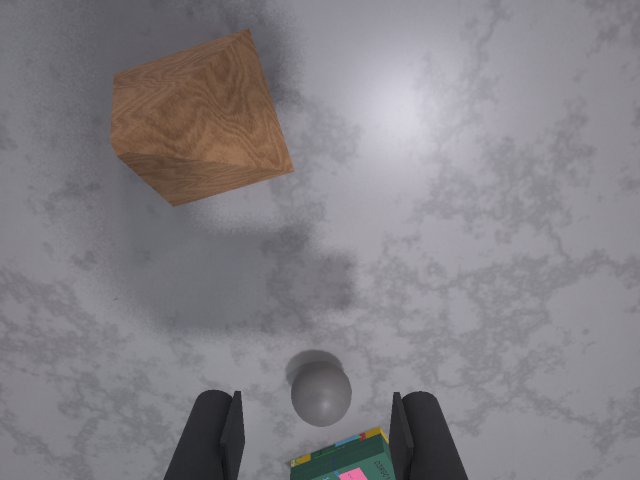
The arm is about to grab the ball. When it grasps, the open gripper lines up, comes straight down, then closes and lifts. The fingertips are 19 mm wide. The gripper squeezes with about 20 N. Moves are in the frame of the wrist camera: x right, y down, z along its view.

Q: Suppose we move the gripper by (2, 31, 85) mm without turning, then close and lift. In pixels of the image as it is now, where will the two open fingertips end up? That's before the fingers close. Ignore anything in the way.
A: (281, 397) and (363, 397)

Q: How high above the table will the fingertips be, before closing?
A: 18 mm

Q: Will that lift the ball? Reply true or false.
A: true

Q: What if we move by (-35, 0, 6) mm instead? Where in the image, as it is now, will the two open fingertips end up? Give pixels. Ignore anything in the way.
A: (131, 406) and (270, 407)

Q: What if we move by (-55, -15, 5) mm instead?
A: (63, 356) and (204, 357)
